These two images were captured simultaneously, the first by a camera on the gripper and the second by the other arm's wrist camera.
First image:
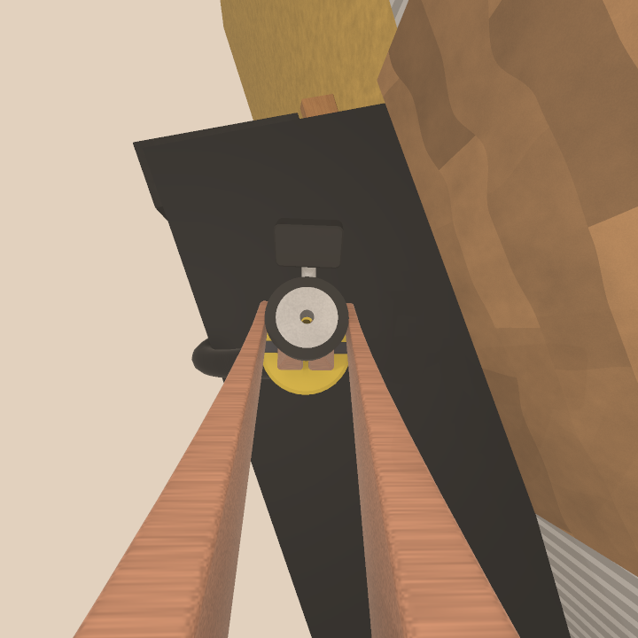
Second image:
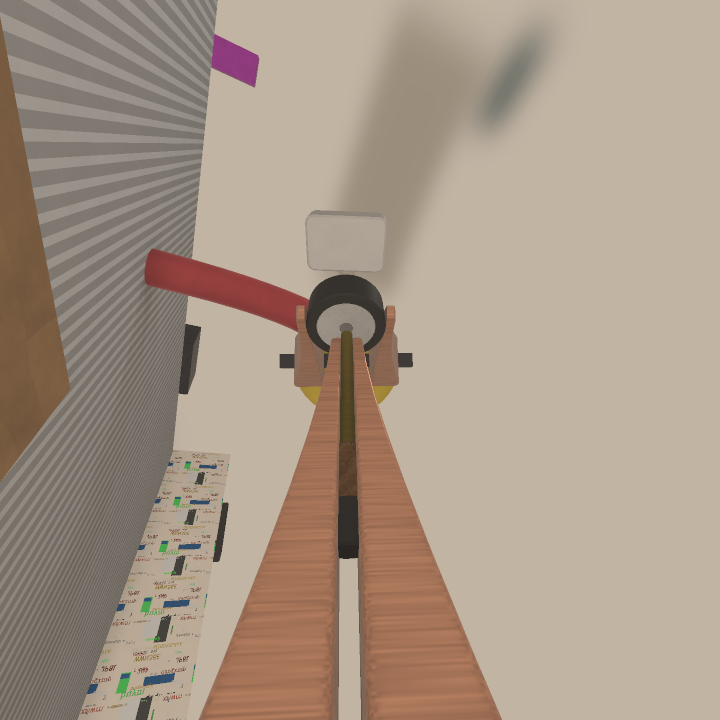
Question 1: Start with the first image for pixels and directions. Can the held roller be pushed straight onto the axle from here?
Yes. It's lined up and straight, so push it straight on.
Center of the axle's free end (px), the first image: (306,324)
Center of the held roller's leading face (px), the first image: (306,323)
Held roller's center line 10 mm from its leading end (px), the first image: (306,318)
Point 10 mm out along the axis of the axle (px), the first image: (306,320)
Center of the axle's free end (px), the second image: (346,334)
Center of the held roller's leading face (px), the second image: (346,328)
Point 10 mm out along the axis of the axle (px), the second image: (346,319)
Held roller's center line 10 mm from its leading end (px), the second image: (346,313)
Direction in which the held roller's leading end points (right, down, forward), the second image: [0.03, 0.69, -0.72]
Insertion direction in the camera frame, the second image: [0.03, 0.69, -0.72]
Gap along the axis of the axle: 4.6 mm
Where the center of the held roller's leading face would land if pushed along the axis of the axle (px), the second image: (346,335)
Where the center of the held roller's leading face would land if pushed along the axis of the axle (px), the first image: (306,325)
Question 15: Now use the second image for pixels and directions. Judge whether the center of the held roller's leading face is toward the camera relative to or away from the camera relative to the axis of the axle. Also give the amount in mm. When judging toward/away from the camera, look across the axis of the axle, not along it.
0.3 mm away
